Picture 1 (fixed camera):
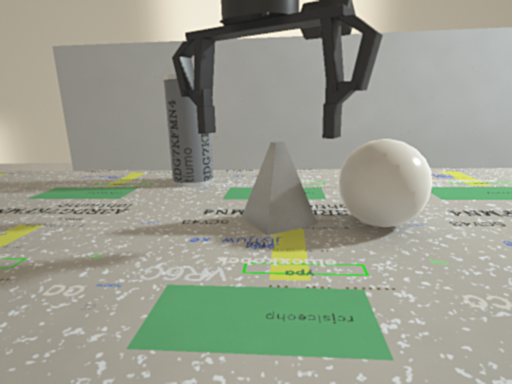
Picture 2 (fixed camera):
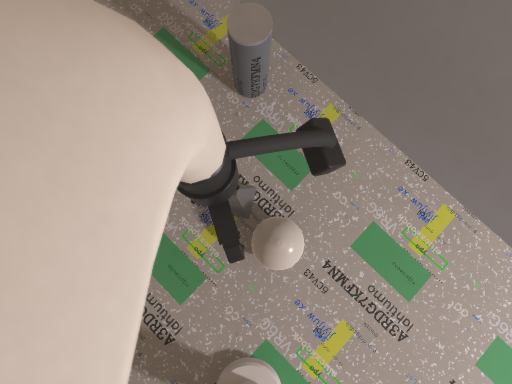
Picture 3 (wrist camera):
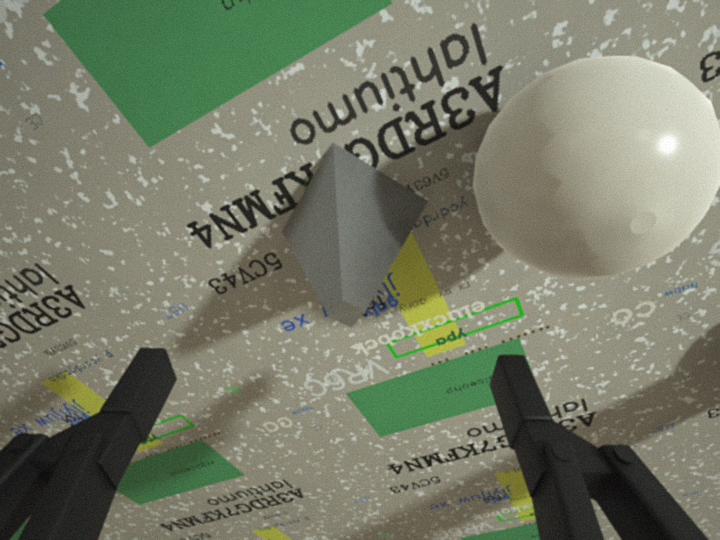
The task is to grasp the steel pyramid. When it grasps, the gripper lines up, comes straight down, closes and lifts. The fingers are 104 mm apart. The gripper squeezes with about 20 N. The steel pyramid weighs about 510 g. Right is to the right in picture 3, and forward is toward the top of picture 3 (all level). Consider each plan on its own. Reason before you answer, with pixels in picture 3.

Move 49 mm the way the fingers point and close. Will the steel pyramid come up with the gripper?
Open fingertips: (219, 277) and (462, 281)
Their height above the table: 27 mm
Way in: clear.
The fingers overlap it by 29 mm from their tips.
They meet a corner or a slope.
That's too steep for friction to hold.
Answer: No

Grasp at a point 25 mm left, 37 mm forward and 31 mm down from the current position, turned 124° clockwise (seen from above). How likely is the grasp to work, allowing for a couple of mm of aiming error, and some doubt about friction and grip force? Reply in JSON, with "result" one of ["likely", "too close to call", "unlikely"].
Open fingertips: (201, 316) and (346, 84)
Their height above the table: 44 mm
Way in: clear.
Between the pads: nothing. They close 18 mm to the side of it.
Answer: {"result": "unlikely"}

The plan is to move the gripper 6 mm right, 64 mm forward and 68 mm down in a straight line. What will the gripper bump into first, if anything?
Path of the gripper's tip: (332, 367) to (354, 112)
Height above the table: 76 mm to 8 mm
After 33 mm, a finger hits the ball at (522, 256).
Answer: The ball
